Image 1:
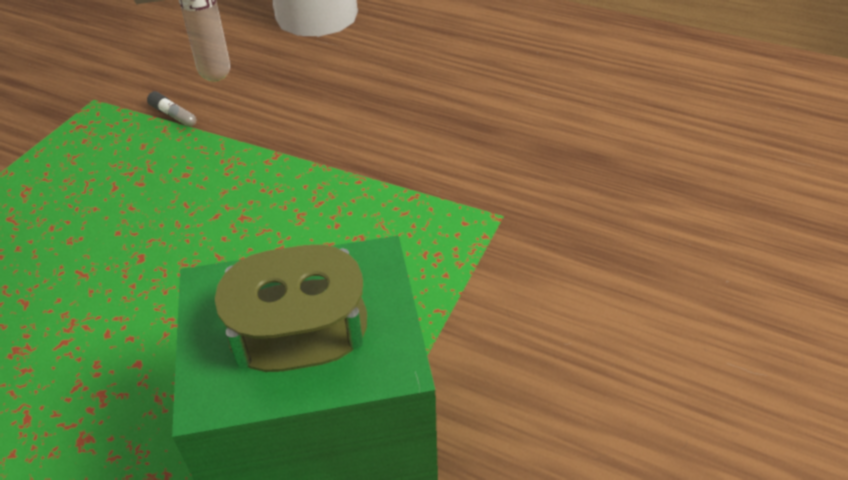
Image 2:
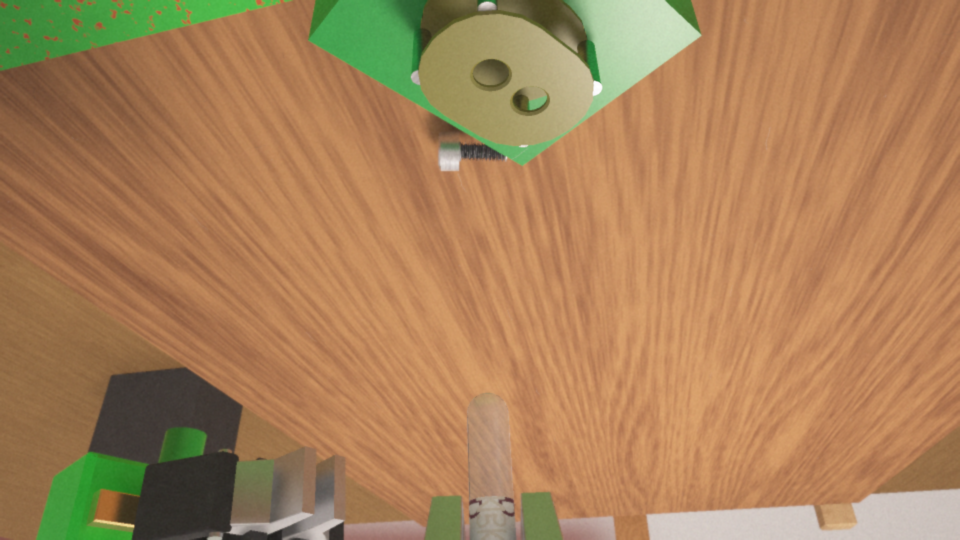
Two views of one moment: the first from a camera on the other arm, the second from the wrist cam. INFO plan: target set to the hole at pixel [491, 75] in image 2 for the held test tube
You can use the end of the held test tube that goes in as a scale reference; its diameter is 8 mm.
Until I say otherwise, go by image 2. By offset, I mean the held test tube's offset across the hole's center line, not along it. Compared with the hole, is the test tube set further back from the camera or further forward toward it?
Further back
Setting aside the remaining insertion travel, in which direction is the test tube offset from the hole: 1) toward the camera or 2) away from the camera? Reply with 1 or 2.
2
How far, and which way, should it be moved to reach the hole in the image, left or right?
3.0 mm right
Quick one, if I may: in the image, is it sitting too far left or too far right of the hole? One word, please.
left
